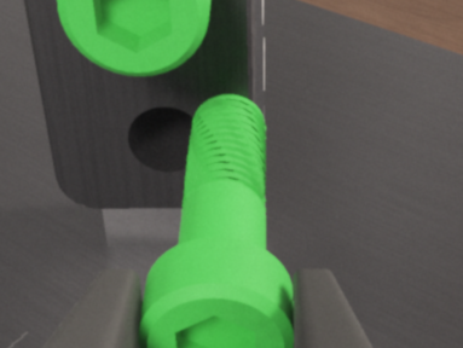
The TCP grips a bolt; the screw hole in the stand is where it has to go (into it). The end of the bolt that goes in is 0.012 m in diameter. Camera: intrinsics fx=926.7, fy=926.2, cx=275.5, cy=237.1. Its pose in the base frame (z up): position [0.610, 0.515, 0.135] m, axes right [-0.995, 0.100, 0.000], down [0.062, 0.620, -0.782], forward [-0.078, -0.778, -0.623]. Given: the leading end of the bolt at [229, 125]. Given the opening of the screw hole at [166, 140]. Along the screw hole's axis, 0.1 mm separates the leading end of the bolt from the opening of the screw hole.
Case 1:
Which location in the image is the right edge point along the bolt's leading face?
[264, 129]
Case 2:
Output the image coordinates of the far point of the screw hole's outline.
[163, 171]
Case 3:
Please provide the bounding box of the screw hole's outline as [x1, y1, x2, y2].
[127, 107, 205, 171]
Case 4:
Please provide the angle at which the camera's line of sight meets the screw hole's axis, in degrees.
33°
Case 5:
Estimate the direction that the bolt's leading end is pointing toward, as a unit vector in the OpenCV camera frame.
[-0.01, -0.62, 0.78]
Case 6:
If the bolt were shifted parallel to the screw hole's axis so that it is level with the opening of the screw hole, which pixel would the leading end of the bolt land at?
[229, 124]
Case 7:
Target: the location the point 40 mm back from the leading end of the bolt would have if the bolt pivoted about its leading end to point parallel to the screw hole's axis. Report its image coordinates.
[219, 291]
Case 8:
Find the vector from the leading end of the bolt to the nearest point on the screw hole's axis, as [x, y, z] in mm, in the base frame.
[10.2, -0.9, -2.9]
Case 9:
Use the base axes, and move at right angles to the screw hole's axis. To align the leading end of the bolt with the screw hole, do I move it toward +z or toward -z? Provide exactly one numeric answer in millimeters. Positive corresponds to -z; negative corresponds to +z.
2.9
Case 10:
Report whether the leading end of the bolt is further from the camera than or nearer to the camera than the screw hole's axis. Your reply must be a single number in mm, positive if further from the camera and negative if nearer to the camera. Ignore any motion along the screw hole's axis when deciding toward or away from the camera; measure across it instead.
-4.3
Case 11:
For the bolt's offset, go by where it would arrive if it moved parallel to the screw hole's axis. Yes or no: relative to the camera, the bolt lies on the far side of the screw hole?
No
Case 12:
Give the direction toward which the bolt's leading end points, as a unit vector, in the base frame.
[-0.09, -1.00, 0.00]
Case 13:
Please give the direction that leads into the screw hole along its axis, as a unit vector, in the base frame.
[-0.09, -1.00, 0.00]
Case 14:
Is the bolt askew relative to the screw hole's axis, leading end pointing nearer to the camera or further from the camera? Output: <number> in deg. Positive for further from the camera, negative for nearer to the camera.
0
